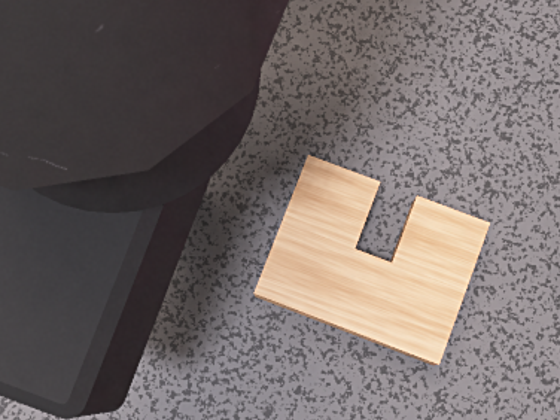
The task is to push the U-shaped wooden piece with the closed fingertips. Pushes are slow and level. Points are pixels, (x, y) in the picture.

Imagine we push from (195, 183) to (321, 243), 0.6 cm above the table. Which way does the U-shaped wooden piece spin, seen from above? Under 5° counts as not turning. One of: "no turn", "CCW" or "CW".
no turn
